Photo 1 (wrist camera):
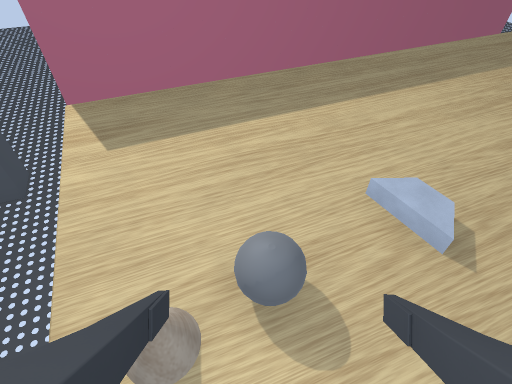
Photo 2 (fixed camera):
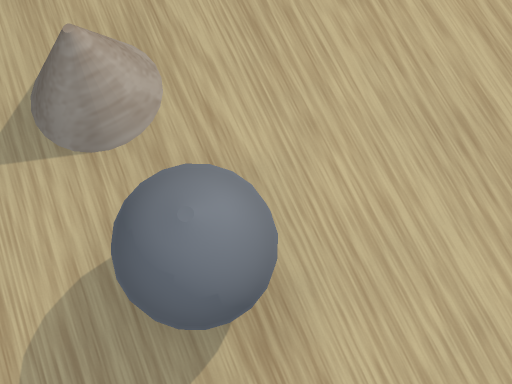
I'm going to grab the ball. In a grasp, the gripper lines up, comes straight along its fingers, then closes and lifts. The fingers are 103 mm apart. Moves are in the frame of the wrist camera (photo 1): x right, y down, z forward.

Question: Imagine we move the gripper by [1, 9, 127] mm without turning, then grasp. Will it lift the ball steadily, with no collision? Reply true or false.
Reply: true

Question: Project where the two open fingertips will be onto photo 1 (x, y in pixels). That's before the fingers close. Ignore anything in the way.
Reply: [210, 262] and [325, 264]

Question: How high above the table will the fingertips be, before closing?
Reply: 37 mm

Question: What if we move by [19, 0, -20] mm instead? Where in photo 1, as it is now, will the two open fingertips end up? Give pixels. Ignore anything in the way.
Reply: [201, 321] and [449, 326]

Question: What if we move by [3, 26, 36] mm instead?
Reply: [190, 325] and [363, 328]
